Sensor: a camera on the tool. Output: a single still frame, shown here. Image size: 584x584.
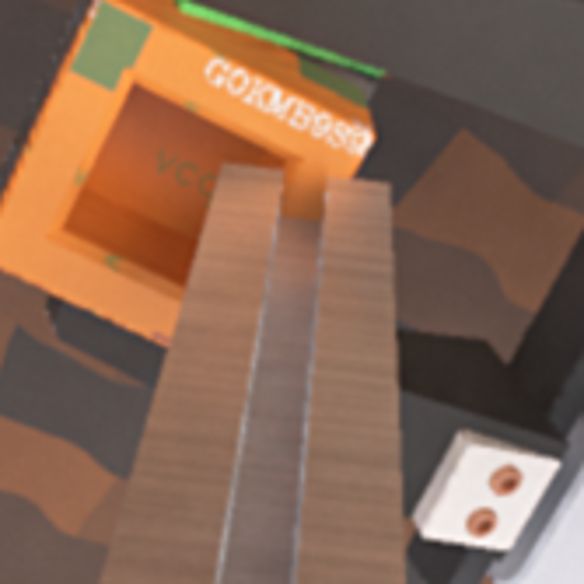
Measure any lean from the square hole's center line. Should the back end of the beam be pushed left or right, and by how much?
Right, 4°
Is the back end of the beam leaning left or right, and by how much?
Left, 4°
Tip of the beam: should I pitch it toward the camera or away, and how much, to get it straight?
Toward, 2°
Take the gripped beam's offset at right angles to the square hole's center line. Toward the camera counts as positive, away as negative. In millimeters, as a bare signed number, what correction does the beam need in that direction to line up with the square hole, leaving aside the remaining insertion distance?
6.5
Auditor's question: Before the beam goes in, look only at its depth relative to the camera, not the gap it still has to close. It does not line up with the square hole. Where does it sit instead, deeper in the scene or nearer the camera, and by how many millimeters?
Deeper in the scene, 6.5 mm
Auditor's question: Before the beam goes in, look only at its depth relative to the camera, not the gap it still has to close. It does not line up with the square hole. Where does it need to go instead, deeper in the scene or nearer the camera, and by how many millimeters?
Nearer the camera, 6.5 mm
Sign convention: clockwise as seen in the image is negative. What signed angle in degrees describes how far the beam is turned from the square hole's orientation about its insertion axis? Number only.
21
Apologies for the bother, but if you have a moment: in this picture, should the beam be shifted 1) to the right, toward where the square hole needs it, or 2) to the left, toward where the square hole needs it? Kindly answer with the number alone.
2
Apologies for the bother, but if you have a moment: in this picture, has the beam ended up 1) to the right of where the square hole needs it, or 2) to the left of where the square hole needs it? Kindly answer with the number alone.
1
